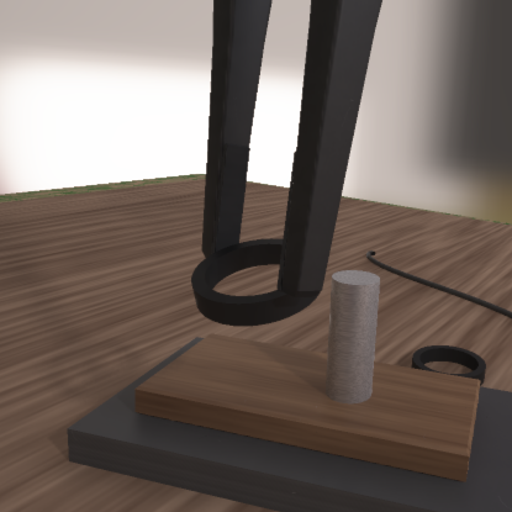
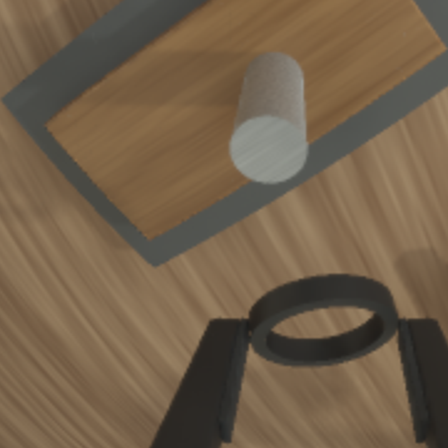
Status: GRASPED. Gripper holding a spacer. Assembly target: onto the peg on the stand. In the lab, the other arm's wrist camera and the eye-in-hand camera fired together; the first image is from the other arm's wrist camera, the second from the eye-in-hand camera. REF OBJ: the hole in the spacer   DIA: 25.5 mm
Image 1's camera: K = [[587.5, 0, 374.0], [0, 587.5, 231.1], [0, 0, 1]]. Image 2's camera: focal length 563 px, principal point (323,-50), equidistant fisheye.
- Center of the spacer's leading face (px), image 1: (260,289)
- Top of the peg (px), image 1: (356,277)
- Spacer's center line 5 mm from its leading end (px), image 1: (257,273)
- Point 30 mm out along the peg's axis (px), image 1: (362,182)
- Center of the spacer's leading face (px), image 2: (321,312)
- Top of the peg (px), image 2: (268,150)
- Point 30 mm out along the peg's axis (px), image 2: (262,243)
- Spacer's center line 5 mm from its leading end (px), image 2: (324,331)
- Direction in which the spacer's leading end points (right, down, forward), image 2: [-0.15, -0.38, 0.91]
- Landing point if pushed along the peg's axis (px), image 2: (320,296)
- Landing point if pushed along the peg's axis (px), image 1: (259,310)
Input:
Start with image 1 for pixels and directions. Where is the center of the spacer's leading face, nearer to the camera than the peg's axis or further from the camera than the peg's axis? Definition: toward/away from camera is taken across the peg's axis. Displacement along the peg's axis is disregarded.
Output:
Nearer
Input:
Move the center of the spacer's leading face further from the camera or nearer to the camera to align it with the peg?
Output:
Further
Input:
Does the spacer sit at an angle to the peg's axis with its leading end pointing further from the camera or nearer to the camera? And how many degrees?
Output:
13° further
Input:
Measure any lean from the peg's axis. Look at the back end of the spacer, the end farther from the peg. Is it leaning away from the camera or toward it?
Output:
Toward it
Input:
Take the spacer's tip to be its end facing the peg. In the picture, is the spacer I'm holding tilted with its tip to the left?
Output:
No
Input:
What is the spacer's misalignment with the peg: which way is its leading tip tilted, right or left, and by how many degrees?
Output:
Right, 8 degrees
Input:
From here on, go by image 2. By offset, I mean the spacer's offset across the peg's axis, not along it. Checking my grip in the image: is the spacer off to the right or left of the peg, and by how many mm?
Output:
Right, 10.1 mm
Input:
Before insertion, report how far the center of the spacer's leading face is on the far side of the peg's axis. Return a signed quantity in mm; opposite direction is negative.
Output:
39.6
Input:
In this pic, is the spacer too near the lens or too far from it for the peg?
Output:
Too far
